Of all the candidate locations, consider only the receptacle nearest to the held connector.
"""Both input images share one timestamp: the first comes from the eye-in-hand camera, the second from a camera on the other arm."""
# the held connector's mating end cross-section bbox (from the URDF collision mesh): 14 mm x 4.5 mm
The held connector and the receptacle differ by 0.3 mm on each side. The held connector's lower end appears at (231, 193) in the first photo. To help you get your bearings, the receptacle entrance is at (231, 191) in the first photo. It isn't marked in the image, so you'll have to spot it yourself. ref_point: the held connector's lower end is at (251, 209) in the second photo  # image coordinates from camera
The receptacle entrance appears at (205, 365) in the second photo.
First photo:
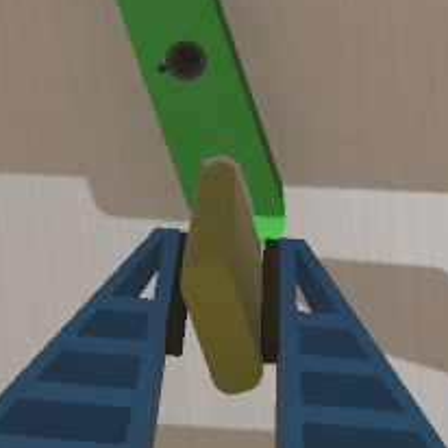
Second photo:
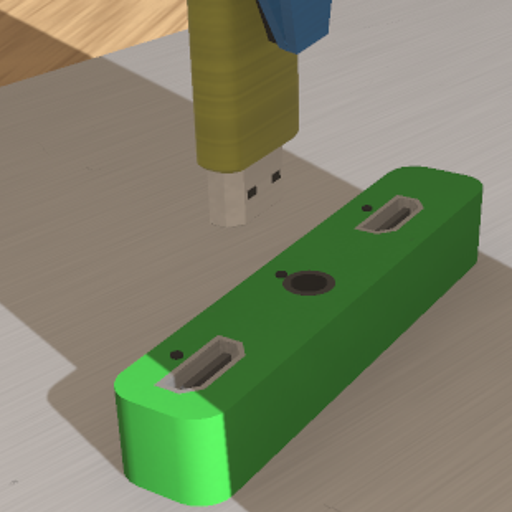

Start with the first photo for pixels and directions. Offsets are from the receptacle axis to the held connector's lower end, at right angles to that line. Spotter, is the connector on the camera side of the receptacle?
Yes
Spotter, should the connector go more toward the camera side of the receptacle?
No
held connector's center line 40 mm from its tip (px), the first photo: (222, 311)
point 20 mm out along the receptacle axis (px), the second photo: (198, 243)
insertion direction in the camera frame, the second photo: [0.05, 0.83, 0.55]
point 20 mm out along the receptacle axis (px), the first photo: (227, 233)
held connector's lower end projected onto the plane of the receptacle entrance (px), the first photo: (234, 150)
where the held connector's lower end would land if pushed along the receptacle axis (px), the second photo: (256, 347)
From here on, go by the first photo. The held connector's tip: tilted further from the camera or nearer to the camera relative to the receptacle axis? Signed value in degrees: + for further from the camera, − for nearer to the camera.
0
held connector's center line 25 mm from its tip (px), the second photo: (245, 32)
